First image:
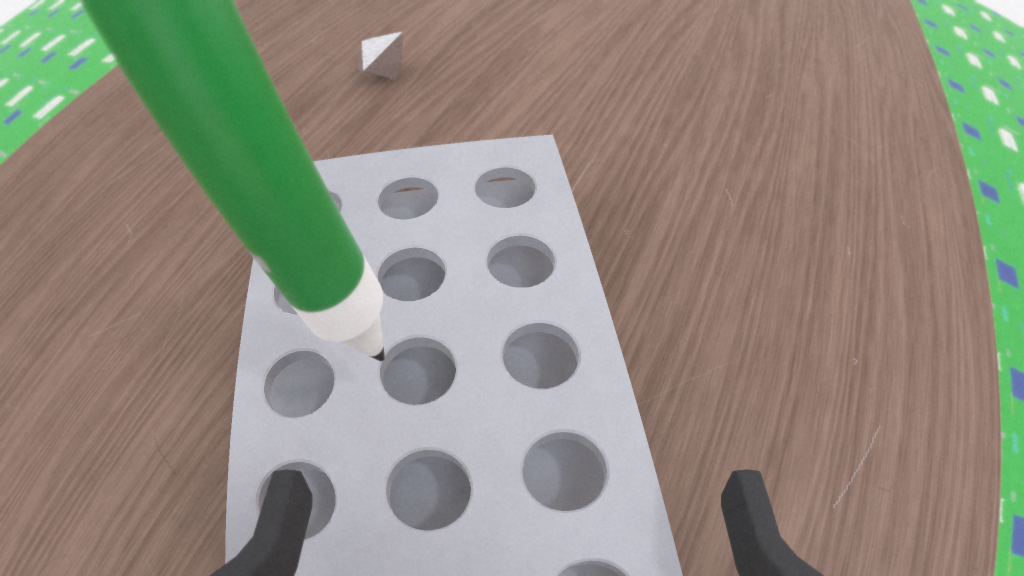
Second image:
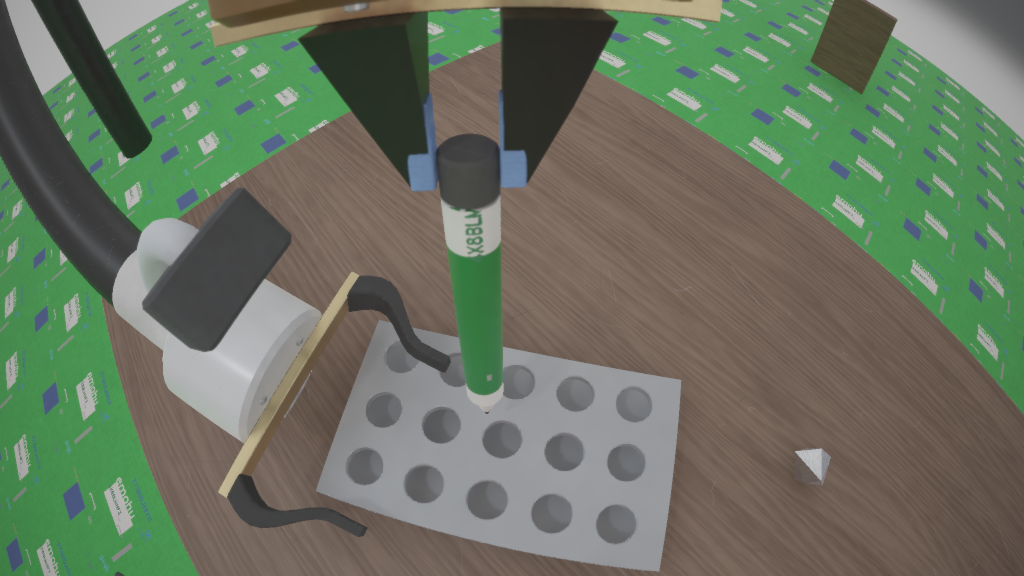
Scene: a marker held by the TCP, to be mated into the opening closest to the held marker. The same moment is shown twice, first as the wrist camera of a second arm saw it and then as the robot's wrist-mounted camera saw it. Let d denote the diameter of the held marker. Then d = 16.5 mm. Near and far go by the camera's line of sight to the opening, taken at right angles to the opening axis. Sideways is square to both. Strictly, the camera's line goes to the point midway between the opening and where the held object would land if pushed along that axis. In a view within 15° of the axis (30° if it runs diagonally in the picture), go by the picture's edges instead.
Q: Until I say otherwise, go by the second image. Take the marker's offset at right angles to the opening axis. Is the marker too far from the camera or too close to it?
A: Too far from the camera, by 8.5 mm.
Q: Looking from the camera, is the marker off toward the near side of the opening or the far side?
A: Far side
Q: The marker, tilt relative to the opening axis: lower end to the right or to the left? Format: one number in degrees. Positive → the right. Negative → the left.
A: -1
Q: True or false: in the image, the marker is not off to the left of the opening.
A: False
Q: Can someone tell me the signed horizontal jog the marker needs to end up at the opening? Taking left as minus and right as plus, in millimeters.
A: +6.5 mm
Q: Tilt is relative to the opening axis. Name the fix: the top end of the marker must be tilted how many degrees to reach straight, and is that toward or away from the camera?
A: 9 degrees toward the camera
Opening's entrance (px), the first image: (417, 368)
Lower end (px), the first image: (381, 358)
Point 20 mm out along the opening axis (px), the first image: (406, 328)
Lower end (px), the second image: (486, 412)
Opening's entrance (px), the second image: (502, 438)
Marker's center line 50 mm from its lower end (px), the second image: (482, 358)
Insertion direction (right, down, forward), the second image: [0.01, 0.55, 0.83]
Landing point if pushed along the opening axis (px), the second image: (488, 424)
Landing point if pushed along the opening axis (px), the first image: (397, 400)
